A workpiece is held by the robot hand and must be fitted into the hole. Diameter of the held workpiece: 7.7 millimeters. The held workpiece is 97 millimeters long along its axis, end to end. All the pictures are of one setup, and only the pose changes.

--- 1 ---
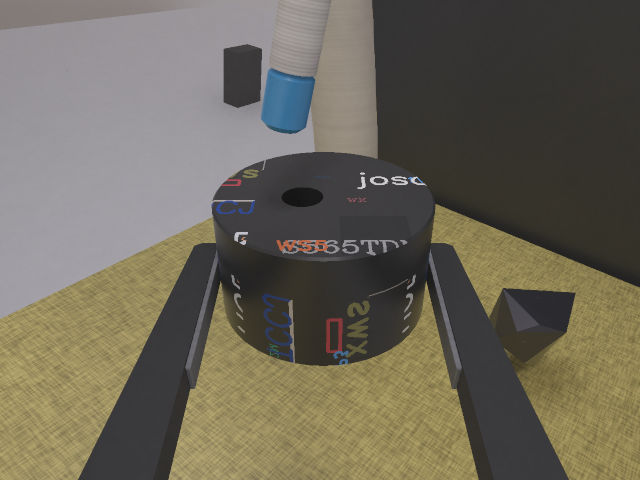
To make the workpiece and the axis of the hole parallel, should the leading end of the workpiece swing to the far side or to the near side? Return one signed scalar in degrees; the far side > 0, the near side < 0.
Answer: +2.4

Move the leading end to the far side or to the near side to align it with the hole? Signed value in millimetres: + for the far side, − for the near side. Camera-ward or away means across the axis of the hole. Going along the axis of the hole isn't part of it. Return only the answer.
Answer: +8.6
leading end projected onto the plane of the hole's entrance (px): [286, 219]
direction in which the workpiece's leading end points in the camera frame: [-0.21, 0.85, 0.49]
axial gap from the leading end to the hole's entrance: 17.8 mm

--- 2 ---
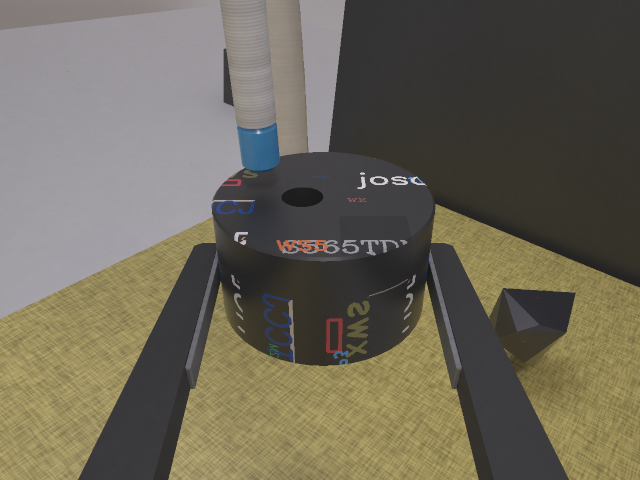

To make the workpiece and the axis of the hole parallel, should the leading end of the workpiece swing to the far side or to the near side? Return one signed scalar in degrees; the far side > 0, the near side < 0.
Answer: -2.0

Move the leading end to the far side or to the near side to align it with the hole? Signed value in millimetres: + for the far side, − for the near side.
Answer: -6.1
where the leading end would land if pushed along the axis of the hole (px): [262, 184]
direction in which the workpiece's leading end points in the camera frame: [0.03, 0.81, 0.58]
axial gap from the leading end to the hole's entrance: 4.2 mm

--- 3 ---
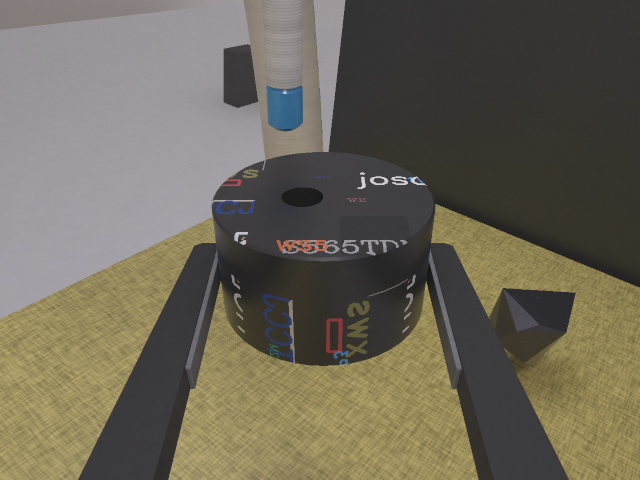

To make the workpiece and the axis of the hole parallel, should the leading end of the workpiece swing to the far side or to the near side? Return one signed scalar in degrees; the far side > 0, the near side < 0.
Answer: -2.7

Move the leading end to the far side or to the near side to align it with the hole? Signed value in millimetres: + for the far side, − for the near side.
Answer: -18.7
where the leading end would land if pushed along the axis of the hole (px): [286, 158]
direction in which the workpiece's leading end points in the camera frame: [-0.02, 0.81, 0.59]
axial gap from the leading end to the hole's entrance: 7.7 mm

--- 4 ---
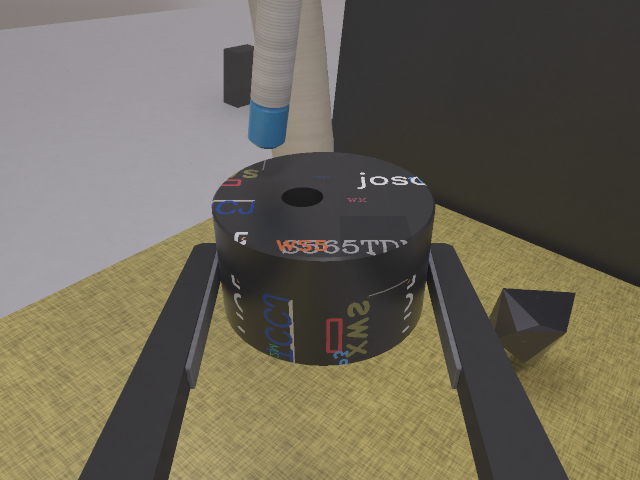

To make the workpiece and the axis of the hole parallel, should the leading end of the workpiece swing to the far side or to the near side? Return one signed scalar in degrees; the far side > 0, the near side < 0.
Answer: -8.6

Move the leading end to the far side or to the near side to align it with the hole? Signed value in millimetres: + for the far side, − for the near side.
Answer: -10.0
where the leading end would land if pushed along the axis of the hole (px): [268, 175]
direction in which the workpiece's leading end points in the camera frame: [-0.15, 0.74, 0.65]
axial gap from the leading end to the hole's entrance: 7.8 mm

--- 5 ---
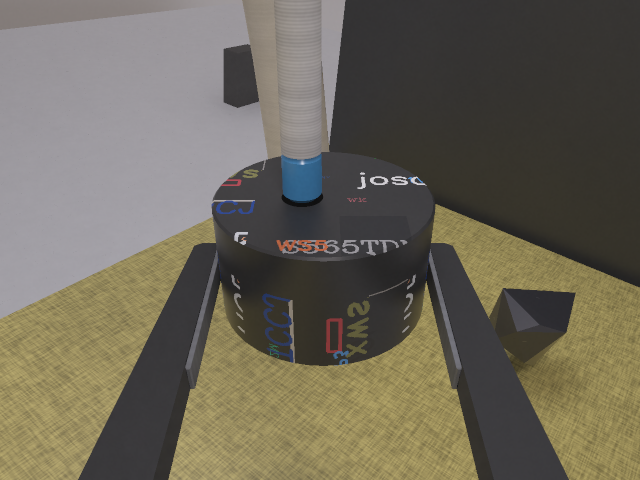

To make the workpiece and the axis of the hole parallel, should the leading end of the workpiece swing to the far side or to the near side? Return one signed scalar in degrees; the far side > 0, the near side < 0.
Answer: 0.0

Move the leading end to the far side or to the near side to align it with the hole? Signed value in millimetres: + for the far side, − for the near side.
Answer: 0.0
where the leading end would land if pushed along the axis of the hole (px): [302, 196]
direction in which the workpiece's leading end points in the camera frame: [0.00, 0.84, 0.55]
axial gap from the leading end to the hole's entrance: 0.1 mm

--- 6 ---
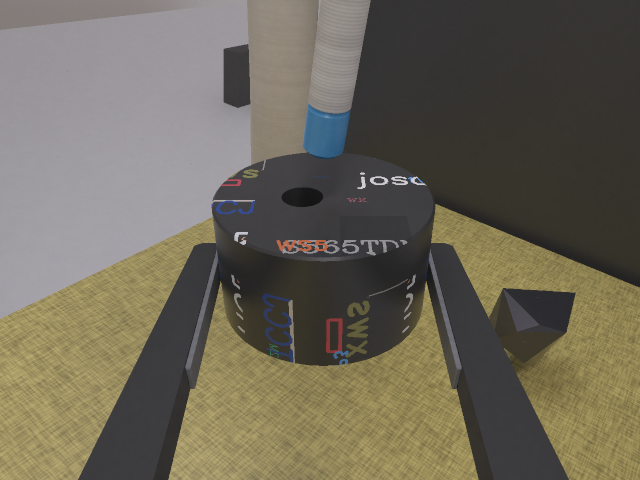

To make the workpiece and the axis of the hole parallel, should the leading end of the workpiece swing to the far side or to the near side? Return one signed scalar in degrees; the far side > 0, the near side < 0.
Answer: -6.0

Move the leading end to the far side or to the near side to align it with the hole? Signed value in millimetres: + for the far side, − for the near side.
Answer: +0.8
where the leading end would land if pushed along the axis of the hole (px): [322, 198]
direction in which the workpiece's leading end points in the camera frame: [-0.14, 0.77, 0.63]
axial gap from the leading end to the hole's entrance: 10.0 mm

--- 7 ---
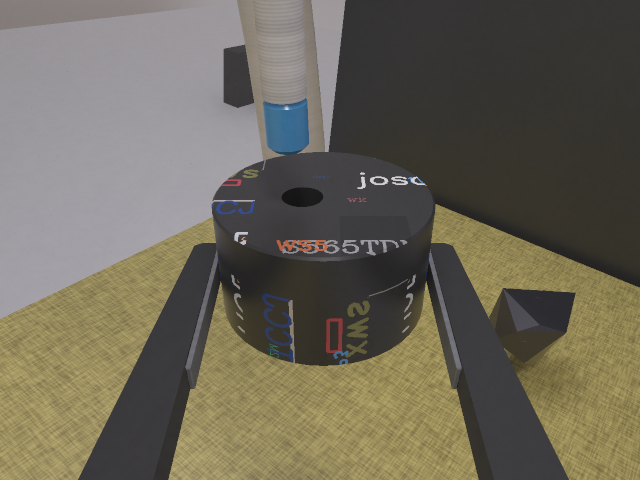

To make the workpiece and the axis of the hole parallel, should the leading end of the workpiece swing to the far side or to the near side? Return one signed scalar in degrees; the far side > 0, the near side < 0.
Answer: -2.0

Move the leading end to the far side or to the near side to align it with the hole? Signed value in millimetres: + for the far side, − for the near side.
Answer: +3.2
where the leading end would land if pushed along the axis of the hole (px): [290, 204]
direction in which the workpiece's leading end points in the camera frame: [0.03, 0.81, 0.58]
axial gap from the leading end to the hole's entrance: 11.8 mm
